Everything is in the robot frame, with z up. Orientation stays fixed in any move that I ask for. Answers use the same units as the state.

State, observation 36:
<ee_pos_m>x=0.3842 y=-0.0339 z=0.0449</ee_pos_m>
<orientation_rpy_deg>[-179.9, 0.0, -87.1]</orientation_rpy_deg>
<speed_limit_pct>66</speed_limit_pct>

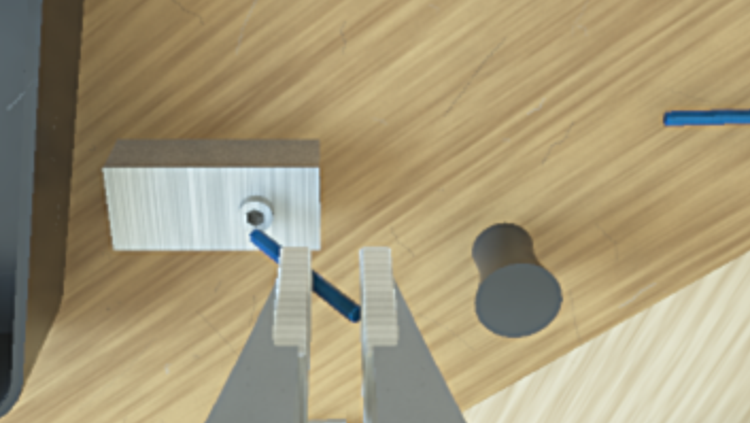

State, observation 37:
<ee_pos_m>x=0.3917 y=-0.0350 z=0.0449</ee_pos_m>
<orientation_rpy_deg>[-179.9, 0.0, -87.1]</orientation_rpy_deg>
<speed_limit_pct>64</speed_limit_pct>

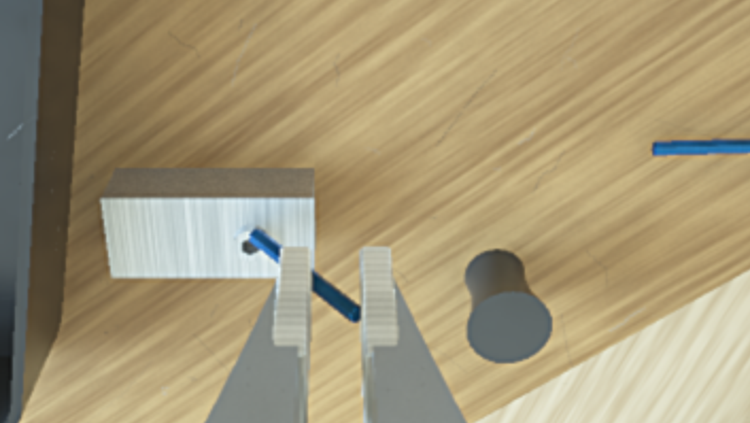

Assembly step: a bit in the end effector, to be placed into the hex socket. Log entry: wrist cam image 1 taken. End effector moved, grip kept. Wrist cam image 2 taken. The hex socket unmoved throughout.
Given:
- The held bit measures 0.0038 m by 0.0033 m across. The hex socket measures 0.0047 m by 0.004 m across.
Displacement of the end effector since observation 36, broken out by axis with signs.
x=0.0075 y=-0.0011 z=0.0000
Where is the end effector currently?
x=0.3917 y=-0.0350 z=0.0449
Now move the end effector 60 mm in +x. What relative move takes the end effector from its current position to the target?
x=0.0600 y=0.0000 z=0.0000
